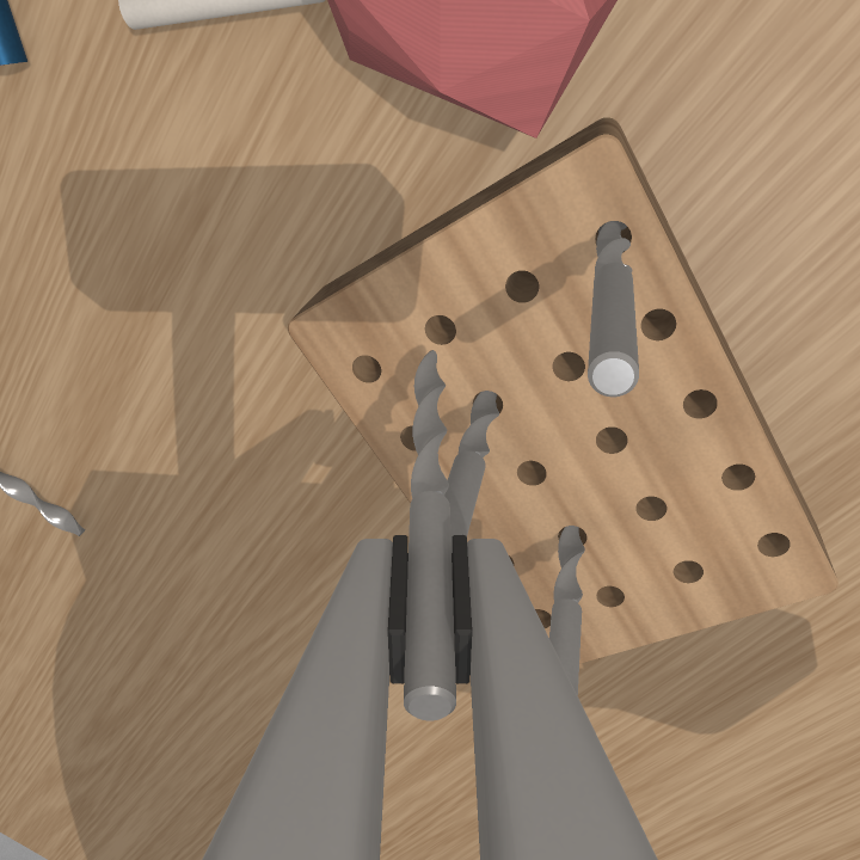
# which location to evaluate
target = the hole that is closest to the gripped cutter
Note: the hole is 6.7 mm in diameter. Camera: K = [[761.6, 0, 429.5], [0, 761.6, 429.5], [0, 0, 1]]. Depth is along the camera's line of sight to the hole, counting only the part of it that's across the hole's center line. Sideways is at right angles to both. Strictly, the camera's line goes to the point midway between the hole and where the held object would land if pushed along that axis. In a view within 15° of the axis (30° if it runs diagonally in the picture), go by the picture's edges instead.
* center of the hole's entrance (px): (440, 330)
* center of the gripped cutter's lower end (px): (429, 363)

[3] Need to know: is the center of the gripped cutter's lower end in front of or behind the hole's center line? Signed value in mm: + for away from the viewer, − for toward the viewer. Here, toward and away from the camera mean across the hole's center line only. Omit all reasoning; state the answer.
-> +3.2

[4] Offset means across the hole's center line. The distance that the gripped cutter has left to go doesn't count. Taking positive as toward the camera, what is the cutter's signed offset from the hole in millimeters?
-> -3.2 mm
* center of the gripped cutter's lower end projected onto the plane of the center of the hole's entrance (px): (438, 344)

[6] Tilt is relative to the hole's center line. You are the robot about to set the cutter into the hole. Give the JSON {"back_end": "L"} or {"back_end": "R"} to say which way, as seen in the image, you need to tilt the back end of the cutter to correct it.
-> {"back_end": "L"}
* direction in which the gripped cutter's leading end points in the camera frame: [0.00, -0.56, 0.83]
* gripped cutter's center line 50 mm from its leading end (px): (429, 529)
